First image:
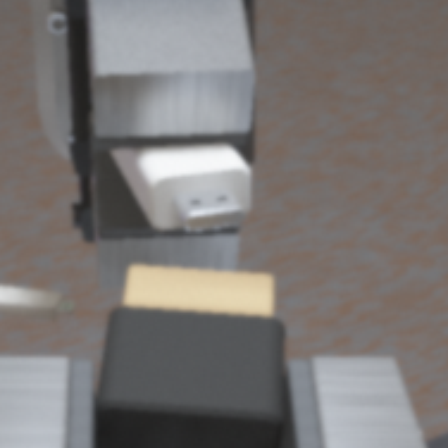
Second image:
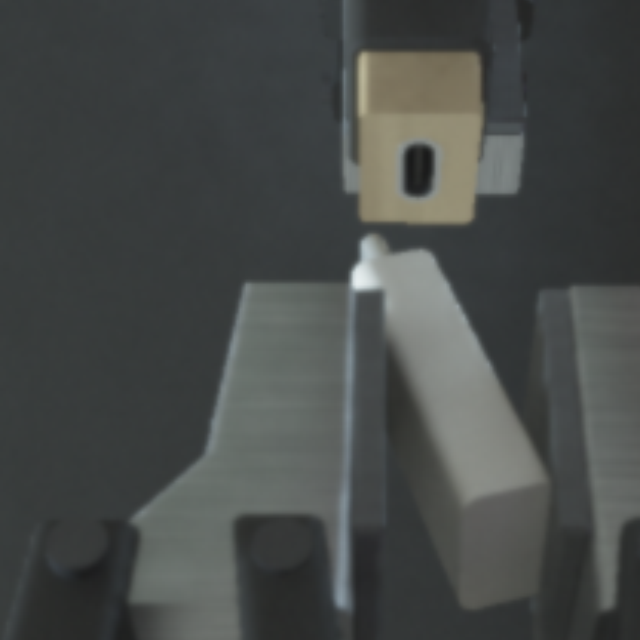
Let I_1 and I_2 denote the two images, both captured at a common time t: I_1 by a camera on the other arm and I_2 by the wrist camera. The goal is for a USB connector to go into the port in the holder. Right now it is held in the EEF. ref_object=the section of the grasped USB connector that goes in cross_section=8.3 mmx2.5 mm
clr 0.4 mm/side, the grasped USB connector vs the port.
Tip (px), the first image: (215, 219)
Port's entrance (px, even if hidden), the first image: (198, 306)
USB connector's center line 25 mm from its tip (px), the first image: (169, 151)
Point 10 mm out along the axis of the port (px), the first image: (203, 253)
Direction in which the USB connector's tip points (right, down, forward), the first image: [0.21, 0.55, -0.81]
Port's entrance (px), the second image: (418, 170)
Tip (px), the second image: (372, 266)
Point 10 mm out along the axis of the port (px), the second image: (419, 249)
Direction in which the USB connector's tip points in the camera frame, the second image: [-0.29, -0.65, 0.70]
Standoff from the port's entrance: 11.2 mm
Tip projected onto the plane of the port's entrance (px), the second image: (372, 177)
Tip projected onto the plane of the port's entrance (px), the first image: (210, 278)
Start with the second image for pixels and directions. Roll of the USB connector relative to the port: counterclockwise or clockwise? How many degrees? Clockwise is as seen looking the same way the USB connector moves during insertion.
Clockwise, 1°
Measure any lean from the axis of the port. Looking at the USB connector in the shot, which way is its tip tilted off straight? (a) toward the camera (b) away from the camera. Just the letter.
b
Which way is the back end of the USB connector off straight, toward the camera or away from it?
Toward the camera, by 18°.
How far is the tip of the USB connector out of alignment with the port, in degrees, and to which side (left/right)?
17 degrees, left
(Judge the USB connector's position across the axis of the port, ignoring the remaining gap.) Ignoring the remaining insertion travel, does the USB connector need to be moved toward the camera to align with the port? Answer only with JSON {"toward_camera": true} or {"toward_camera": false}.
{"toward_camera": true}
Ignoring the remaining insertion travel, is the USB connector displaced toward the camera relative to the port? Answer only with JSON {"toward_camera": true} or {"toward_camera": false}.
{"toward_camera": false}
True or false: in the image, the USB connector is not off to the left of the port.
False
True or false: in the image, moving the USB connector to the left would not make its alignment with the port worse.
False
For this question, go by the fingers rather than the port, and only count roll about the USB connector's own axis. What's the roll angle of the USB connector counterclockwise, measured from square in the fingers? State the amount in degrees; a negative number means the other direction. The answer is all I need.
1
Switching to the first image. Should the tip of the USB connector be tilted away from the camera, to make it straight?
Yes
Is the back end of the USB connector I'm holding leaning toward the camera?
No.
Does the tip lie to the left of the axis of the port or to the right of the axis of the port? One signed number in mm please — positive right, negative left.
1.2
